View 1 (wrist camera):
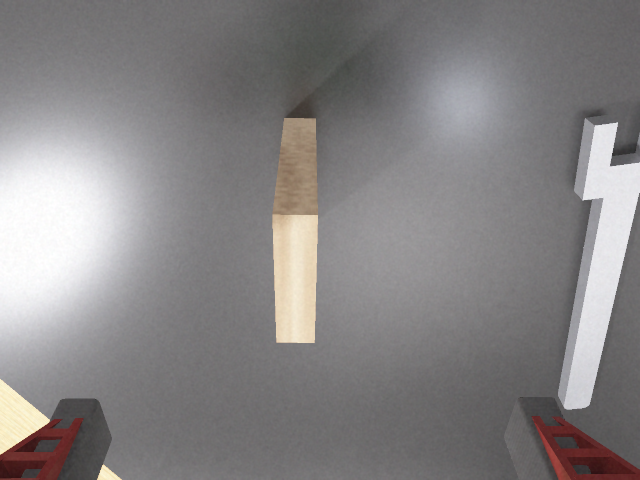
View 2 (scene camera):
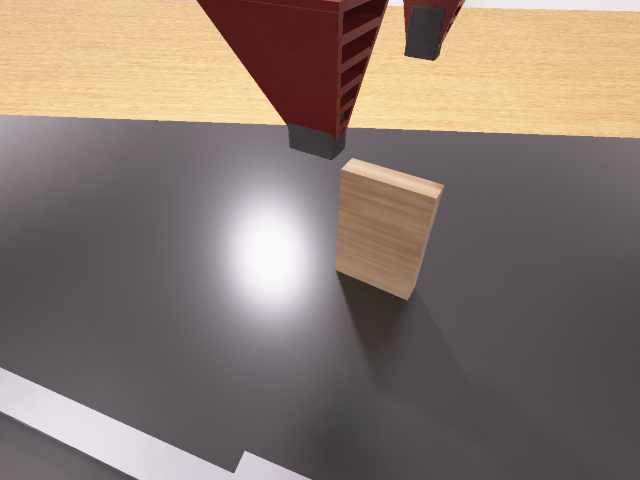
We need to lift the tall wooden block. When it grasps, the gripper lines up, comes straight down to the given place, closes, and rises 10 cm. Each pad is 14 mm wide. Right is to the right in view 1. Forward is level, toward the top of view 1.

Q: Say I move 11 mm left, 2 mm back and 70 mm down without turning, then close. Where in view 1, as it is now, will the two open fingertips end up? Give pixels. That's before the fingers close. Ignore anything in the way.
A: (143, 260) and (417, 260)

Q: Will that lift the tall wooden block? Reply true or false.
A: true

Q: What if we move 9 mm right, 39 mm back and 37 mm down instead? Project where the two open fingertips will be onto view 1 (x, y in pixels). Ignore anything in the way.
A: (192, 401) and (477, 400)
